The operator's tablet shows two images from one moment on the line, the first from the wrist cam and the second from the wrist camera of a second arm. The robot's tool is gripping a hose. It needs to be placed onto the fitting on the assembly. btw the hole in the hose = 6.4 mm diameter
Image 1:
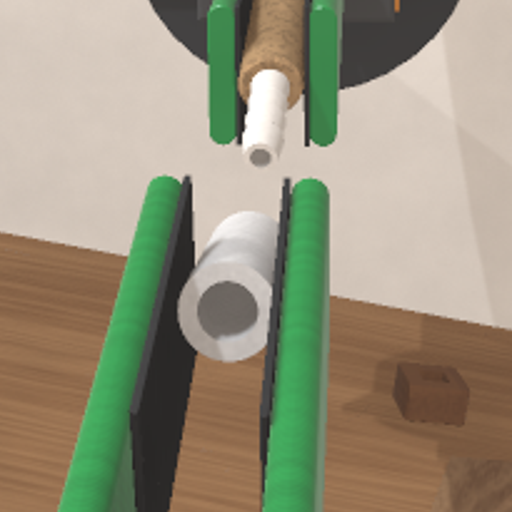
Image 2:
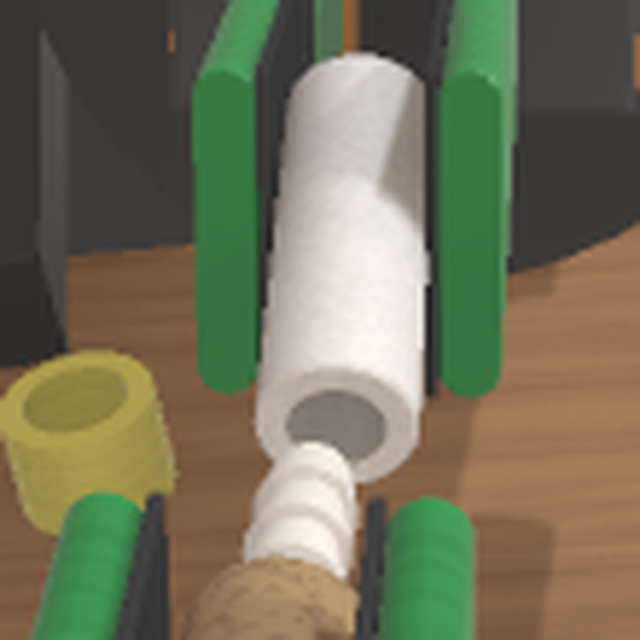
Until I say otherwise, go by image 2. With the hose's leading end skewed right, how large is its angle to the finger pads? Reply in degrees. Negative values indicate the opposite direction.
0
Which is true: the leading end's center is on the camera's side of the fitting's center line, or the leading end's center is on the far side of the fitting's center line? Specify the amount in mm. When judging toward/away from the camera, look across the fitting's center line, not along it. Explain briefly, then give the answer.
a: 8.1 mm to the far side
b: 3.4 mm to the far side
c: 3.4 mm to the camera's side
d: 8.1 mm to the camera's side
Image 2: leading end at [336, 427], fitting at [311, 480]
Image 1: leading end at [249, 251], fitting at [260, 158]
Let g be the gap along the axis, d the offset away from image 2's camera, and s the offset to the right in image 2
s ≈ 0.9 mm
In image 2 it looks 3.6 mm out along the axis: 0.37 g - 0.93 d + 0.01 s = 3.6
In image 1 it looks 12.0 mm out along the axis: 0.49 g + 0.83 d + 0.28 s = 12.0
Solving: g = 18.2 mm, d = 3.4 mm
Final answer: b
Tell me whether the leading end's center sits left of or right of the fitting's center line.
Right
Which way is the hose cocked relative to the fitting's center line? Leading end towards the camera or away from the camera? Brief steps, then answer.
Leading end at [336, 427]
30 mm back along its center line: [358, 140]
If it were straight, that would be at [363, 280]
The difference has a component of 146.0 px towards the camera
At about 13.37 px/mm, that's 146.0 / 13.37 = 10.9 mm
Its tail end leans asin(10.9 / 30) = 21° that way, so its leading end points away from the camera
Final answer: Away
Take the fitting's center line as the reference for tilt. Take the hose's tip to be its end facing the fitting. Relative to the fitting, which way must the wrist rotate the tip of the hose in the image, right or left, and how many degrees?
Left, 4 degrees
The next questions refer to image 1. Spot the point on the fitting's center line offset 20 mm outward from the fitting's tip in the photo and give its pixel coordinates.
[250, 235]
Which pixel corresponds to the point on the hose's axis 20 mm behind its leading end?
[237, 285]
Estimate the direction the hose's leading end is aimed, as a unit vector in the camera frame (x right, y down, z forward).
[0.07, 0.00, 1.00]
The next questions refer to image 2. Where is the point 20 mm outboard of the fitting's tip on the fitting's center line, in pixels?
[334, 365]
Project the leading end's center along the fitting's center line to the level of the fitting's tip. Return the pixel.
[316, 538]
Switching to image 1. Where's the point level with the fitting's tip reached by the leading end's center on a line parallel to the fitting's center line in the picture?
[259, 180]
